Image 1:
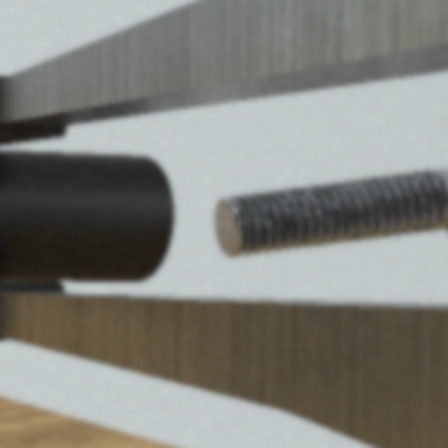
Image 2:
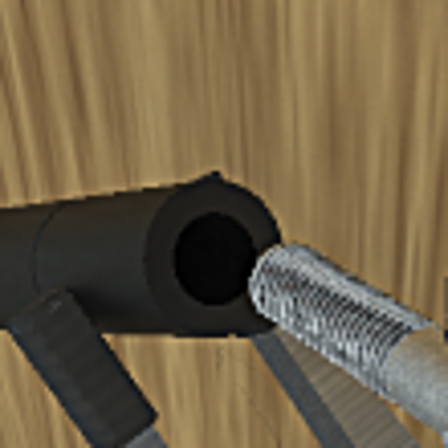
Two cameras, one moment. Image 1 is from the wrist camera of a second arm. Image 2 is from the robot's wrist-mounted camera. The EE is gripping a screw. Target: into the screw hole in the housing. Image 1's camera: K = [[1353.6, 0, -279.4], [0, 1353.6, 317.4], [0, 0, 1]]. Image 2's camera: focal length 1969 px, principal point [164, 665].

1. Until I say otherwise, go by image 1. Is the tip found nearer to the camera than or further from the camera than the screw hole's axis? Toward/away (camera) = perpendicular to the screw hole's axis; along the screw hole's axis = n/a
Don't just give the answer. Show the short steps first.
Image 1: tip at [225, 227], screw hole at [137, 219]
Image 2: tip at [284, 279], screw hole at [215, 259]
Let g be the gap along the axis, d the offset away from image 1's camera, and s the offset downward in image 1
s ≈ 0.8 mm
In image 1 it looks 10.7 mm out along the axis: 0.84 g - 0.54 d = 10.7
In image 2 it looks 2.3 mm across the axis (down is positive): -0.82 d - 0.57 s = 2.3
Solving: g = 10.6 mm, d = -3.4 mm
Final answer: nearer

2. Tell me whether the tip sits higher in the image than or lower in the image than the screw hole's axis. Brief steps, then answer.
Tip at [225, 227], screw hole at [137, 219]
Gap along the axis ≈ 10.6 mm
Pushed straight in, it lands at [151, 225]
Its miss has a component of 6.1 px toward the bottom of the picture
Scale that way ≈ 8.02 px/mm
Offset = 6.1 / 8.02 = 0.8 mm
Final answer: lower

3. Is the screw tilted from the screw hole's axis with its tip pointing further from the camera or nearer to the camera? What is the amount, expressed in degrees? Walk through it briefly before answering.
Tip at [225, 227]
20 mm back along its center line: [382, 206]
If it were straight, that would be at [357, 231]
The difference has a component of 29.7 px nearer to the camera
At about 5.7 px/mm, that's 29.7 / 5.7 = 5.2 mm
Its rear end leans asin(5.2 / 20) = 15° that way, so its tip points further from the camera
Final answer: 15° further

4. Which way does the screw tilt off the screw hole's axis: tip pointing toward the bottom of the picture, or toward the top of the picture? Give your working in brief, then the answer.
Tip at [225, 227]
20 mm back along its center line: [382, 206]
If it were straight, that would be at [357, 231]
The difference has a component of 24.6 px toward the top of the picture
At about 7.84 px/mm, that's 24.6 / 7.84 = 3.1 mm
Its rear end leans asin(3.1 / 20) = 9° that way, so its tip points toward the bottom of the picture
Final answer: down

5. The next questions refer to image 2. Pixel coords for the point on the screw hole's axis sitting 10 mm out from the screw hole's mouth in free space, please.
[258, 257]

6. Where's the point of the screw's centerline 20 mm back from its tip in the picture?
[385, 344]

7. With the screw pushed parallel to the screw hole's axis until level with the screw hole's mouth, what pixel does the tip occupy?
[238, 280]
